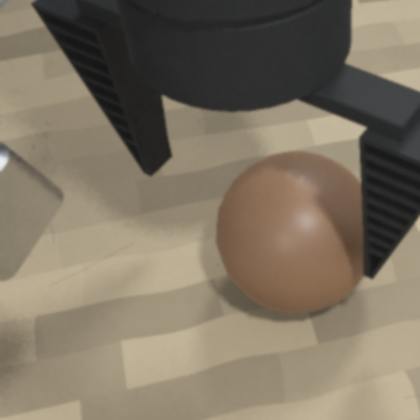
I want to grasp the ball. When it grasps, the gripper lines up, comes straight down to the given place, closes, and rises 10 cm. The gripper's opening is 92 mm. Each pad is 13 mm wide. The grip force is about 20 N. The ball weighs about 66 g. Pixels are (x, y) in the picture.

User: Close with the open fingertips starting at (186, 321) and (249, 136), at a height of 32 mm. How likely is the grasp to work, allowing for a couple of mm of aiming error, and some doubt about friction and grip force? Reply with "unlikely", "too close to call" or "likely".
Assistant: unlikely
